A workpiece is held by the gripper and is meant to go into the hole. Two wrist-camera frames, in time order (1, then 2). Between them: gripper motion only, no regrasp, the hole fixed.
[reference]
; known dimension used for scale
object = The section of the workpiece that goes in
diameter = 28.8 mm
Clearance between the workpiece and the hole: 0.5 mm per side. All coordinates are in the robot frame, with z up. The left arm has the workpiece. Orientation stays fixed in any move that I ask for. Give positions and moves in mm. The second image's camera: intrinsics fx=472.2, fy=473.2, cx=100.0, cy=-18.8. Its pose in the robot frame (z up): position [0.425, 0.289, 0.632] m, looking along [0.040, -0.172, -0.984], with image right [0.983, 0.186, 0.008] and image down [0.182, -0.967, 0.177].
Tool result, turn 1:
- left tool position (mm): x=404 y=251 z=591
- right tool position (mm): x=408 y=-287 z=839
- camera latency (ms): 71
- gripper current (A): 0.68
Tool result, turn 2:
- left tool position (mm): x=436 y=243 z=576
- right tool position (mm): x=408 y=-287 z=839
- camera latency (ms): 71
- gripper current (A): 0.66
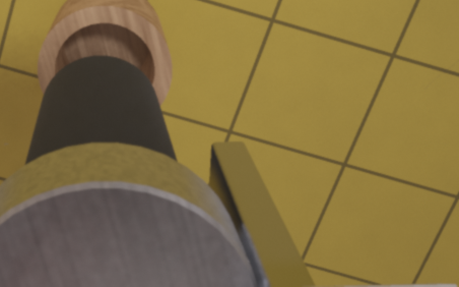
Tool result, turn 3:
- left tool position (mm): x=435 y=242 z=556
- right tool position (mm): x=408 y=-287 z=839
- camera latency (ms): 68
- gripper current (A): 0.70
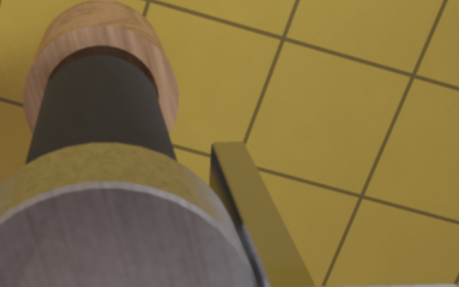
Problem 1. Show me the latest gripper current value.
0.70 A

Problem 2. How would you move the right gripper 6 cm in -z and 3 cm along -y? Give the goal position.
x=408 y=-317 z=779
